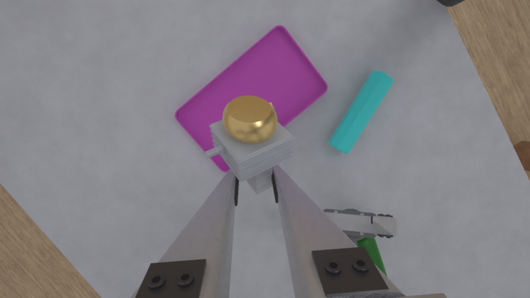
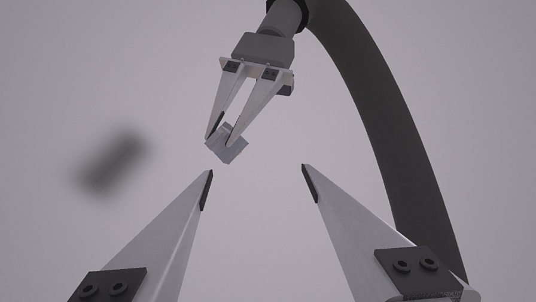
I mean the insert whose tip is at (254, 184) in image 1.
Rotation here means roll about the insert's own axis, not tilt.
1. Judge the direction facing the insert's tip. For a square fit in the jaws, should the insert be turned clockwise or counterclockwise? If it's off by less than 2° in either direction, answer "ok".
Counterclockwise

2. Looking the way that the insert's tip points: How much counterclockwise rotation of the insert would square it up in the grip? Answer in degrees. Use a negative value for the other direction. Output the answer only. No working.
-28

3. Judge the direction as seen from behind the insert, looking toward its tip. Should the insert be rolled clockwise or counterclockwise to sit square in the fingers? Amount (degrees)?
Clockwise, 28°

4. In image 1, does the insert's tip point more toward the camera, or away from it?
Away
